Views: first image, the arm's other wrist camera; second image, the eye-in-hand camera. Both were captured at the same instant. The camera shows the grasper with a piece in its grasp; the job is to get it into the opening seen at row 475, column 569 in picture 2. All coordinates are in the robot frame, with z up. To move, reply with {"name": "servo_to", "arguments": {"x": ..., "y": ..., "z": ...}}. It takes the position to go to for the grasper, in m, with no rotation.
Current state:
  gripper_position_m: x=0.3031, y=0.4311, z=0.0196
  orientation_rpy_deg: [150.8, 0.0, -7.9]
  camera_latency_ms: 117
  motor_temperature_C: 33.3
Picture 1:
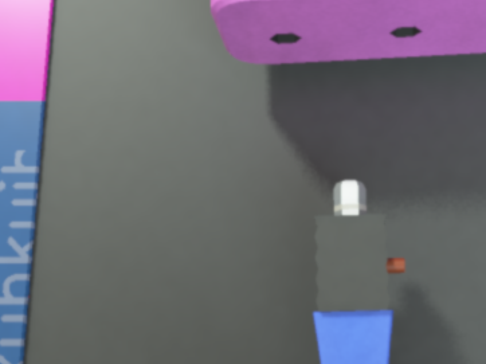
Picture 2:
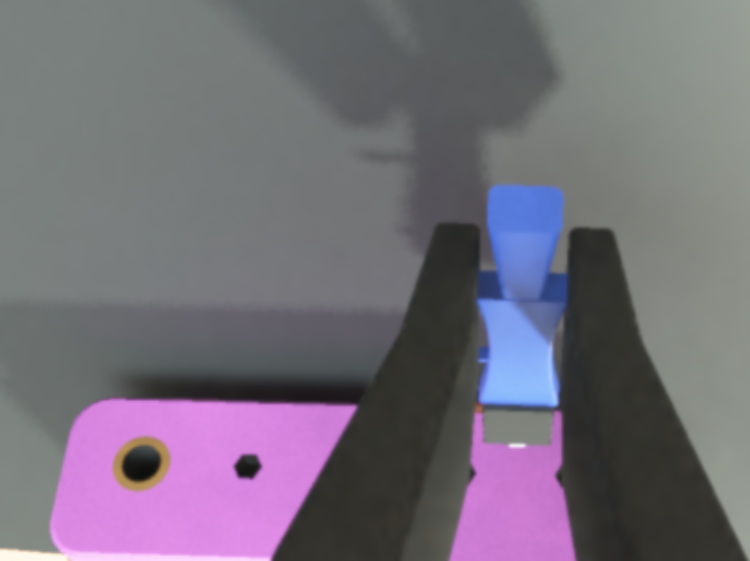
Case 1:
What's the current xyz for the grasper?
x=0.3031, y=0.4311, z=0.0196
